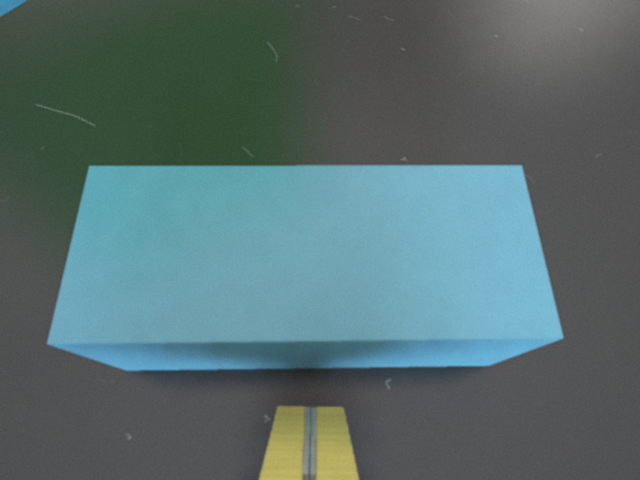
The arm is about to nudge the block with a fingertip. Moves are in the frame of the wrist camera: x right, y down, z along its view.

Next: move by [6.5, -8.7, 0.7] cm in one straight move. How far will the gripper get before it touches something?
About 1.6 cm
